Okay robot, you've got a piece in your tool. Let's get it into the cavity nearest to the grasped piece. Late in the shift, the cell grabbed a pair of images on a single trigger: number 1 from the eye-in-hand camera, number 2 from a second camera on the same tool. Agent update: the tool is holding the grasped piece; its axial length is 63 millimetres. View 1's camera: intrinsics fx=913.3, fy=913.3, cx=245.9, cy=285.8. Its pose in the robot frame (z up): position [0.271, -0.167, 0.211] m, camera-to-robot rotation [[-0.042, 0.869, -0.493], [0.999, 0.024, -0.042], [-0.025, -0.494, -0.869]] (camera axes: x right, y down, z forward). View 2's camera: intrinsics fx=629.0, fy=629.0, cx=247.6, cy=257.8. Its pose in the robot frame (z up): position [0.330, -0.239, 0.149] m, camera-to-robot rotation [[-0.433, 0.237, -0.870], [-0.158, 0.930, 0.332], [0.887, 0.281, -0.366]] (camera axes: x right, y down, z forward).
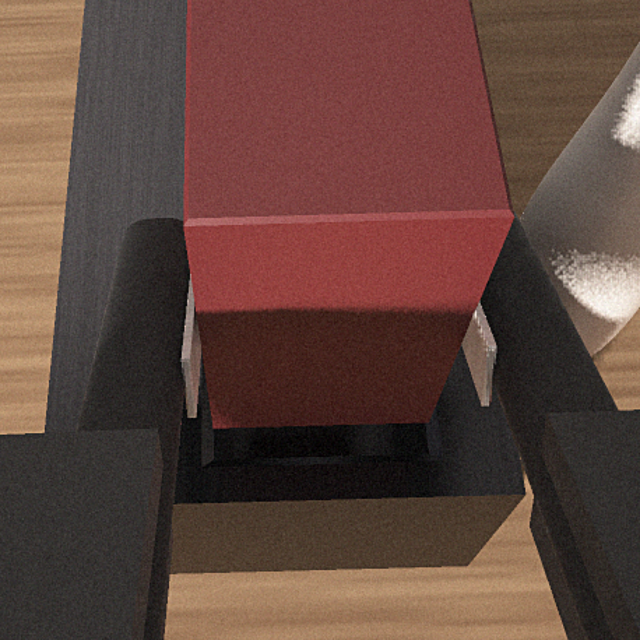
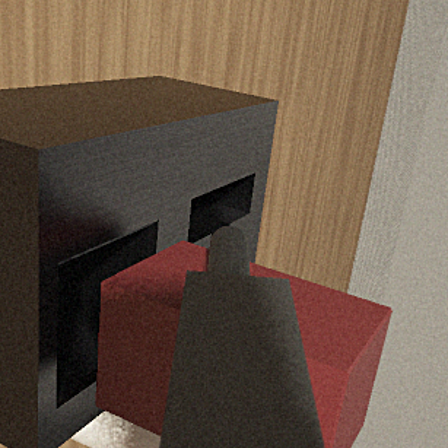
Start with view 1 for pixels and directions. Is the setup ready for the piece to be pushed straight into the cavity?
Yes. It's lined up and straight, so slide it straight in.

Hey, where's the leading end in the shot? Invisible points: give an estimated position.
(314, 330)

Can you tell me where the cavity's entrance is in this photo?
(315, 354)

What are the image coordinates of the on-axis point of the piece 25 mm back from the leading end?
(321, 258)

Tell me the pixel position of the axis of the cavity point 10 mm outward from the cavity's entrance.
(317, 330)

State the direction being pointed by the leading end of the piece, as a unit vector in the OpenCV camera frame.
[0.02, 0.49, 0.87]

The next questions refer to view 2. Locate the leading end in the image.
(139, 318)

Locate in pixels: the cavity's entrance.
(110, 309)

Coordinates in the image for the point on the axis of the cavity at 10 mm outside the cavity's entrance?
(139, 320)

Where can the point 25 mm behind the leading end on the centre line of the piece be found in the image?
(218, 349)

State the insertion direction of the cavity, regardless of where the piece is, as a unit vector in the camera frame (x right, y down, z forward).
[-0.89, -0.28, 0.37]

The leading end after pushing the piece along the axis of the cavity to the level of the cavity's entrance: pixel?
(110, 307)

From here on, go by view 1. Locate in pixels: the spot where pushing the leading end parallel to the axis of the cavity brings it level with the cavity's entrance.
(312, 354)

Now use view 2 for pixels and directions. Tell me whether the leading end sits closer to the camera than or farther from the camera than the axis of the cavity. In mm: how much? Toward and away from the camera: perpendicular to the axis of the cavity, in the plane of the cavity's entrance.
0 mm
